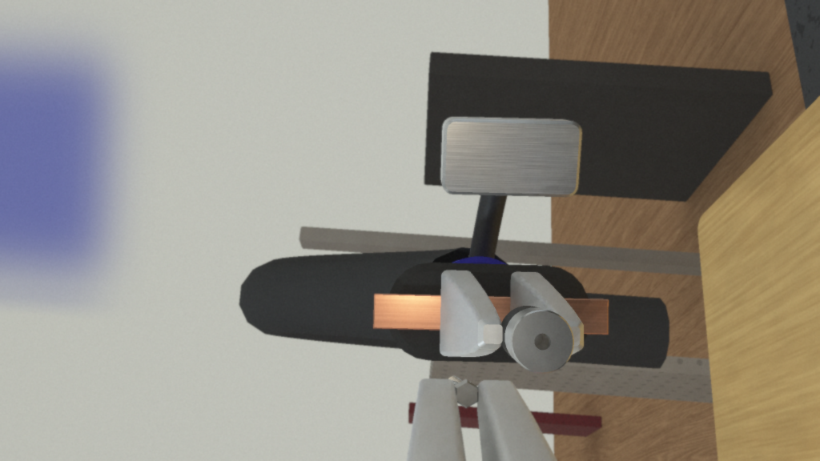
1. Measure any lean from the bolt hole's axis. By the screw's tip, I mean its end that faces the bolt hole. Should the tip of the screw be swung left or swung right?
It should be swung right.
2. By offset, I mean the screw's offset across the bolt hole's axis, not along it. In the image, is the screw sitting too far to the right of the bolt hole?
No
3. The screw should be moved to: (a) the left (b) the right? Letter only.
b
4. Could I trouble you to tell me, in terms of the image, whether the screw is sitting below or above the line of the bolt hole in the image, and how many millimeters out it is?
Below, 6 mm
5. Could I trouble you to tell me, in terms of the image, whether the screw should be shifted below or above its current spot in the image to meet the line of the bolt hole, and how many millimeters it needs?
Above, 6 mm
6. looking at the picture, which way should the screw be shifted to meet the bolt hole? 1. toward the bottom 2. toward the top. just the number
2
